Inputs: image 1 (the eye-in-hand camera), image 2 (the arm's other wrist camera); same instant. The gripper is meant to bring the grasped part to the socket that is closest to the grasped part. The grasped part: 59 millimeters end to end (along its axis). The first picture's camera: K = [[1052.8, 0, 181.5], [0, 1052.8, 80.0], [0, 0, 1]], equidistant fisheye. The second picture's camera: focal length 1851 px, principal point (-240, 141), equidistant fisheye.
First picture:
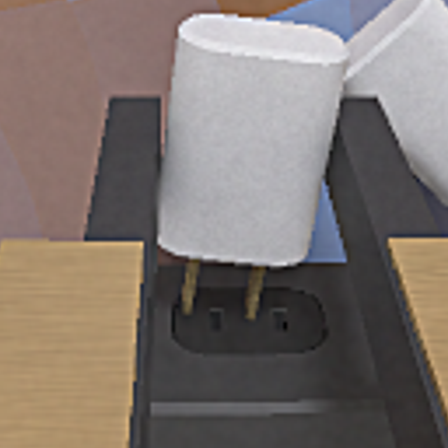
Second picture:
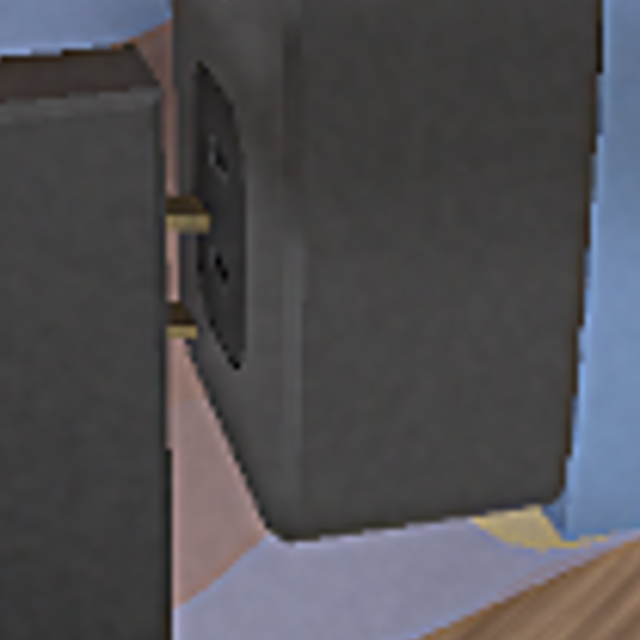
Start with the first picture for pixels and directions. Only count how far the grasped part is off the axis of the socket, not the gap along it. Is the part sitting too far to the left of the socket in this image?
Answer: Yes

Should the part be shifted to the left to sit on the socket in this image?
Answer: No

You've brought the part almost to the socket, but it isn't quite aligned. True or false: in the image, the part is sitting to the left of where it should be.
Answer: True

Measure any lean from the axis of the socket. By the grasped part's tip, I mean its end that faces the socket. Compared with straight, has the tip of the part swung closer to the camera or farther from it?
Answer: farther

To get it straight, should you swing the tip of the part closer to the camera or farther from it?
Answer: closer

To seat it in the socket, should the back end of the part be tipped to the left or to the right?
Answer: left
